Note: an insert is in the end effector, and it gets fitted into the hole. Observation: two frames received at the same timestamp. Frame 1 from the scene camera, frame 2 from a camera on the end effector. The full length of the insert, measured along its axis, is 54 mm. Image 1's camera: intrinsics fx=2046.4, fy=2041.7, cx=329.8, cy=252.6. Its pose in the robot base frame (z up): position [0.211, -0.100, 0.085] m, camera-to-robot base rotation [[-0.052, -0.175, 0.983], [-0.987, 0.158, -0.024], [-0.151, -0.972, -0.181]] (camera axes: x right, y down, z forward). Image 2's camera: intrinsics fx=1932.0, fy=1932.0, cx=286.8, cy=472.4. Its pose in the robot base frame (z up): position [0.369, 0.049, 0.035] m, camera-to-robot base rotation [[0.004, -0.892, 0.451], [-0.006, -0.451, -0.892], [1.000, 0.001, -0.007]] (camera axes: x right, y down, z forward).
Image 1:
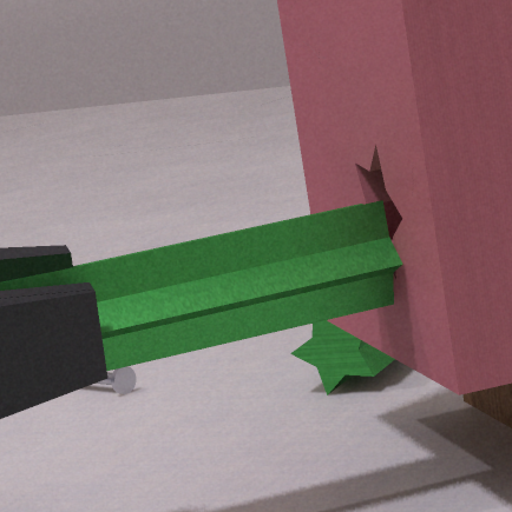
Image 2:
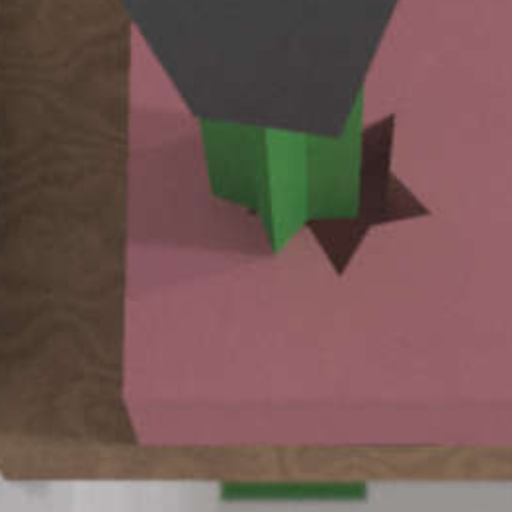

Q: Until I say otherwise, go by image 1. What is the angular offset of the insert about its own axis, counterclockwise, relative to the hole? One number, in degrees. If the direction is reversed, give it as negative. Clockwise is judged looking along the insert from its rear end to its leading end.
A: -9
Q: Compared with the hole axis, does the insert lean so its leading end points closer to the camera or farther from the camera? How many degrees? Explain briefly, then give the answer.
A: If it were straight, the insert would be seen about 73° from end-on
It's seen about 72° from end-on
Its rear end leans 73 - 72 = 1° closer to the camera, so its leading end points farther from the camera
Answer: 1° farther
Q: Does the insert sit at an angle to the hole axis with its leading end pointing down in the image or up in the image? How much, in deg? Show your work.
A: Leading end at (382, 247)
30 mm back along its center line: (171, 295)
If it were straight, that would be at (169, 291)
The difference has a component of 3.5 px down in the image
At about 7.54 px/mm, that's 3.5 / 7.54 = 0.5 mm
Its rear end leans asin(0.5 / 30) = 1° that way, so its leading end points up in the image
Answer: 1° up
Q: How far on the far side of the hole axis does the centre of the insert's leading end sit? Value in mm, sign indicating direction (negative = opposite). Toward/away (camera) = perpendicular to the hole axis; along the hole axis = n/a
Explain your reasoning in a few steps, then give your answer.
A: Image 1: leading end at (382, 247), hole at (379, 209)
Image 2: leading end at (288, 183), hole at (339, 185)
Let g be the gap along the axis, d the offset away from image 1's camera, and s the offset downward in image 1
s ≈ 5.1 mm
In image 1 it looks 0.6 mm out along the axis: 0.96 g + 0.29 d = 0.6
In image 2 it looks 0.0 mm out along the axis: 0.36 g + 0.91 d - 0.22 s = 0.0
Solving: g = 0.3 mm, d = 1.1 mm
Answer: +1.1
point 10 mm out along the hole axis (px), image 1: (309, 224)
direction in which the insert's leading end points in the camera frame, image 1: [0.94, -0.21, 0.28]
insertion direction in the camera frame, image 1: [0.95, -0.20, 0.26]
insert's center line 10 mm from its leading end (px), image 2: (286, 147)
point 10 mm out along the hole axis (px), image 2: (341, 147)
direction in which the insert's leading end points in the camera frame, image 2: [0.02, 0.20, 0.98]
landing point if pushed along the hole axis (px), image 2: (288, 184)
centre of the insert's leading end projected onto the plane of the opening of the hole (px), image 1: (384, 247)
